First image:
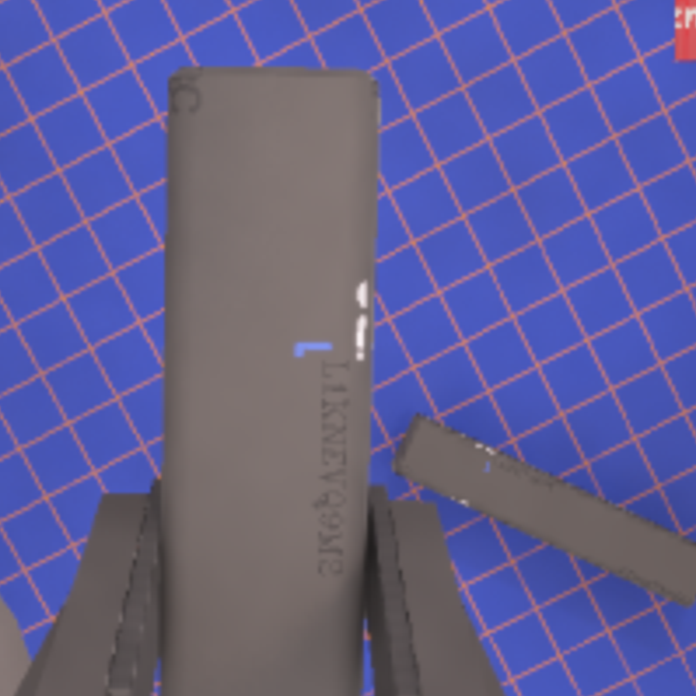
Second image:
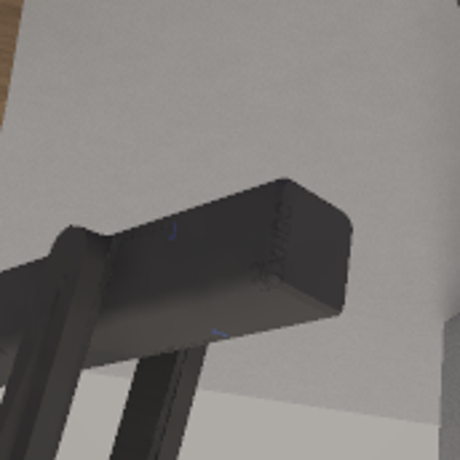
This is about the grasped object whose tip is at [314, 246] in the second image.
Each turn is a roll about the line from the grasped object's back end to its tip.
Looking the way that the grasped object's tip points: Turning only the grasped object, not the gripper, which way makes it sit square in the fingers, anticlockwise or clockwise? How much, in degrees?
Clockwise, 5 deg
